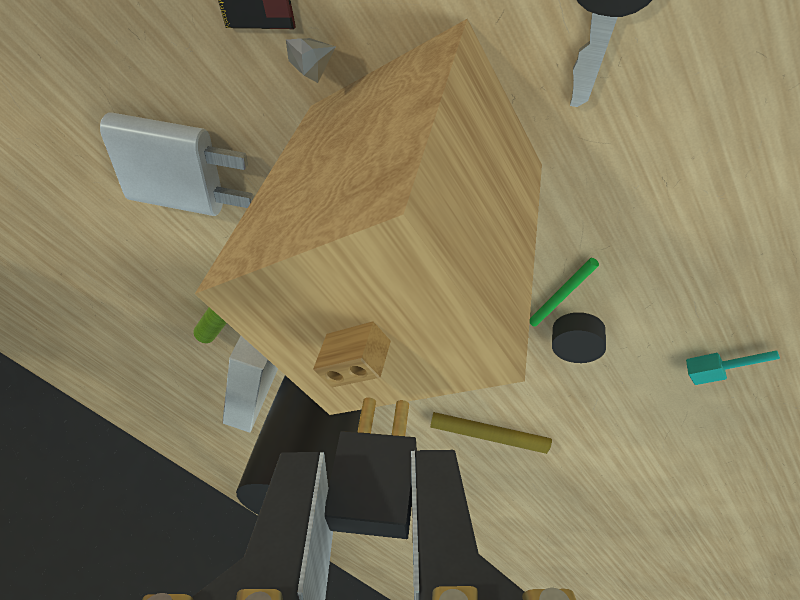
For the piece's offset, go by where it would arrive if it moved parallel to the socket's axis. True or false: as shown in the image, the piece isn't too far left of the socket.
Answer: True

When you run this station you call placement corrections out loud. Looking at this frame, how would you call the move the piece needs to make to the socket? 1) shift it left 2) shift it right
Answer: 1

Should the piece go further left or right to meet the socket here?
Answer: left

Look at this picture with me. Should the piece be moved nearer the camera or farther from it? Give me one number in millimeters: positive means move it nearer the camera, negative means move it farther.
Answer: -10.6 mm

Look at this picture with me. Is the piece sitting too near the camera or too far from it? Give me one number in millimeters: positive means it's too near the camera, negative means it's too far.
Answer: +10.6 mm

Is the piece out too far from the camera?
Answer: No

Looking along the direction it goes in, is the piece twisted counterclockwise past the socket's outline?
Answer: No.

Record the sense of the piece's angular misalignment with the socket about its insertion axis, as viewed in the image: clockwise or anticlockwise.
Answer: clockwise

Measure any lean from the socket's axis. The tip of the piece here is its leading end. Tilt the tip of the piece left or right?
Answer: Right

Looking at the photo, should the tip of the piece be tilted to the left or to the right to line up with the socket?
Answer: To the right.

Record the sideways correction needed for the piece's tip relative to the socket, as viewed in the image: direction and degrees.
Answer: Right, 5°
